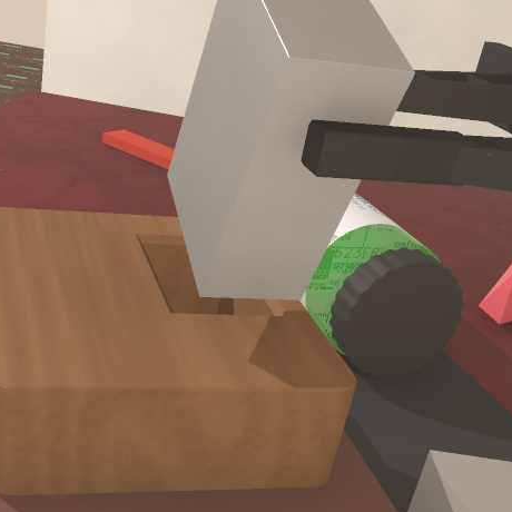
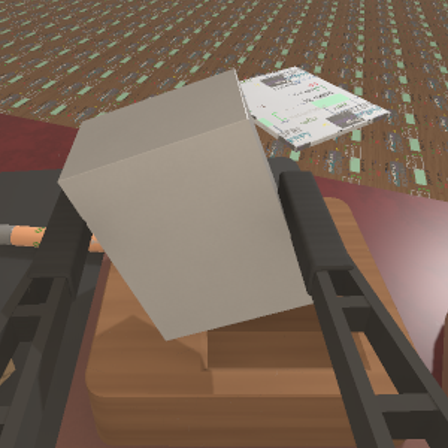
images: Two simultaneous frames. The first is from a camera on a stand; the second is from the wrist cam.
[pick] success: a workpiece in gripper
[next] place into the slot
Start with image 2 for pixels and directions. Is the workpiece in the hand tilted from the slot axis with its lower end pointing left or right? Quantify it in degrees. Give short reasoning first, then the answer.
Lower end at (233, 283)
50 mm back along its center line: (170, 155)
If it were straight, that would be at (240, 142)
The difference has a component of 67.2 px left
At about 4.09 px/mm, that's 67.2 / 4.09 = 16.4 mm
Its top leans asin(16.4 / 50) = 19° that way, so its lower end points right
Answer: Right, 19 deg
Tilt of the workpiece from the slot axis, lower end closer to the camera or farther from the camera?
Farther
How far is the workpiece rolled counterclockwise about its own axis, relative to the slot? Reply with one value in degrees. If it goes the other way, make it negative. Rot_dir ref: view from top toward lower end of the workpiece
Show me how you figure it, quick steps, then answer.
Across its lower end, its midline runs from (167, 301) to (303, 264)
Matched to the slot, that would run from (167, 299) to (303, 266)
So it's rolled about 2° counterclockwise
Answer: 2
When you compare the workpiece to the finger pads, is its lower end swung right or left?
Right
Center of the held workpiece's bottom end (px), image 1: (230, 234)
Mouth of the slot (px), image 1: (206, 271)
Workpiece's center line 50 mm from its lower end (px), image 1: (300, 52)
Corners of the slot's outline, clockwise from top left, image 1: (143, 236), (231, 241), (278, 312), (176, 309)
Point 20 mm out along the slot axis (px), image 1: (219, 201)
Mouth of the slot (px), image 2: (277, 321)
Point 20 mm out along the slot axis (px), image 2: (282, 277)
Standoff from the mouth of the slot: 16.8 mm
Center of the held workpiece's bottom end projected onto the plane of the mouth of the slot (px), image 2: (231, 320)
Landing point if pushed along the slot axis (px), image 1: (218, 296)
